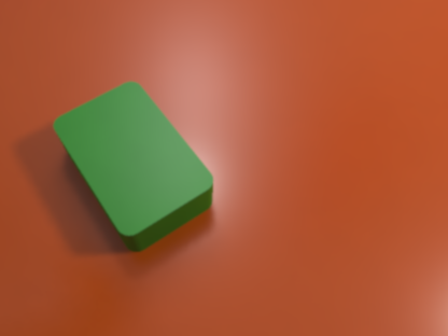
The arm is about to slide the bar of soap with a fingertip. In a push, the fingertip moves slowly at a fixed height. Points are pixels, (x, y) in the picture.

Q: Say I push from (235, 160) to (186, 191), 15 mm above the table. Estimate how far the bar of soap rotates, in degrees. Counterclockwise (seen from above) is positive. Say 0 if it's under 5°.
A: -19
